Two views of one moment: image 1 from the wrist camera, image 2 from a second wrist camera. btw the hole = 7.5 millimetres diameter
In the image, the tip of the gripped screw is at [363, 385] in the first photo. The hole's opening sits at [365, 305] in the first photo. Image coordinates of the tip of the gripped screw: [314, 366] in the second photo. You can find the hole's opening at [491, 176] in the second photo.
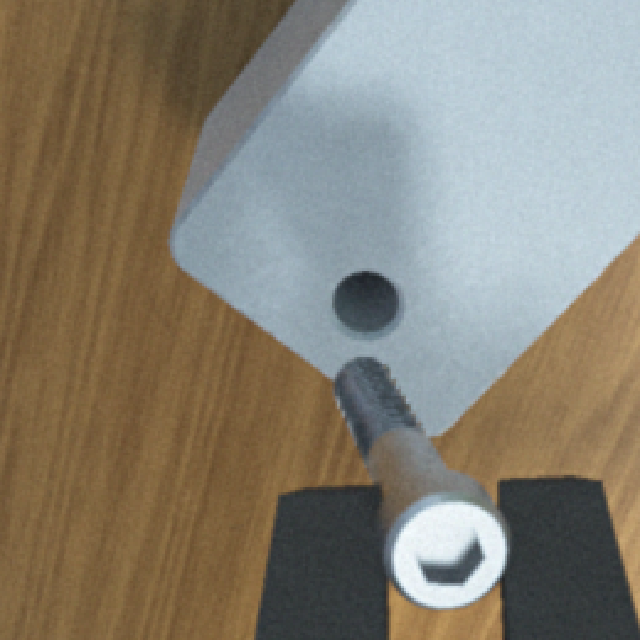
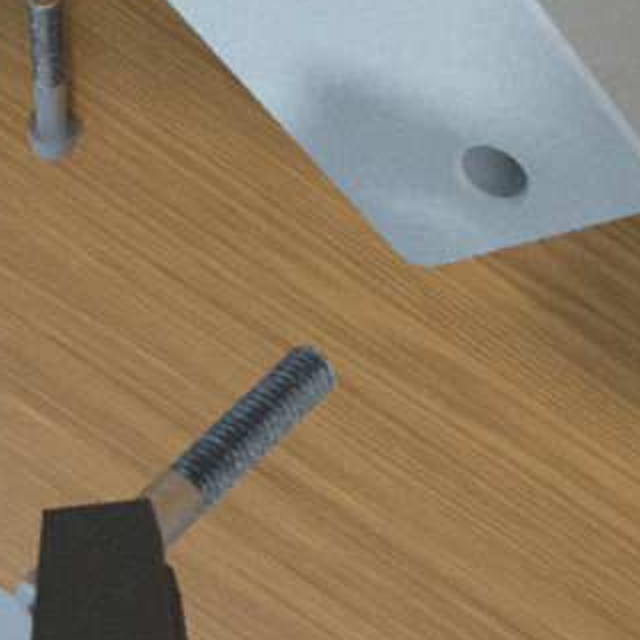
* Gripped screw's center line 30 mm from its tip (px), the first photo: [424, 504]
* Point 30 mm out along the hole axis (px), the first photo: [360, 439]
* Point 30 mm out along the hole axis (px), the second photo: [350, 400]
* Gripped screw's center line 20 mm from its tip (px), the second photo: [186, 489]
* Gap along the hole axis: 28.6 mm
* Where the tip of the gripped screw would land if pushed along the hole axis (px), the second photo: [449, 156]
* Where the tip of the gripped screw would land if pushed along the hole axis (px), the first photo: [368, 263]
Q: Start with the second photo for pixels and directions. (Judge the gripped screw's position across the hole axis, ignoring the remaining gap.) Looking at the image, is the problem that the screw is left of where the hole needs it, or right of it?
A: It's left of it.
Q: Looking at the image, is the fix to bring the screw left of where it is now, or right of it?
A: The fix is to bring it right.
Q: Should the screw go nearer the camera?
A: Yes
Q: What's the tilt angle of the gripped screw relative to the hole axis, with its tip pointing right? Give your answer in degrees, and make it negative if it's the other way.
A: 12
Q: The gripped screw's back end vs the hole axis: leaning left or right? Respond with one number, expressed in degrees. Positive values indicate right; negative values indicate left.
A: -12
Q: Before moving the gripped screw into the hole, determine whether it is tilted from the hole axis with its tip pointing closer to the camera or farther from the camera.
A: Farther
